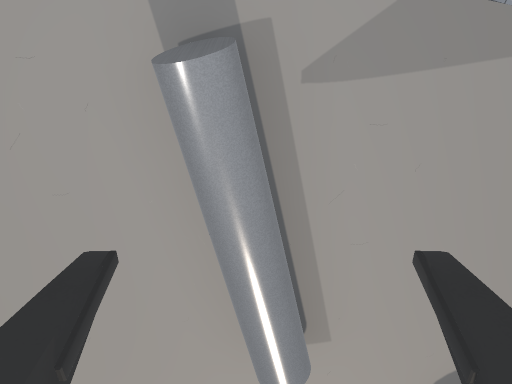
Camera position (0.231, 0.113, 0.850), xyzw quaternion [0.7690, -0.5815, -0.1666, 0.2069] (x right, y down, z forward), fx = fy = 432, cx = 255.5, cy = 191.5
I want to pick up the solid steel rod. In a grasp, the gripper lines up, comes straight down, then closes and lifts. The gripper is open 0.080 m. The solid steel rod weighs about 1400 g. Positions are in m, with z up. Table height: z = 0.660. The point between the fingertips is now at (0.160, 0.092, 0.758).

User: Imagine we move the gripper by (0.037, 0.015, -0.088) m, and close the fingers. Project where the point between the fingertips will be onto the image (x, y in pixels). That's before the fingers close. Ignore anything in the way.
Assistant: (254, 38)

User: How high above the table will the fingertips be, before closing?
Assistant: 0.010 m

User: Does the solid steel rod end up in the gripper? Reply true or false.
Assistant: false
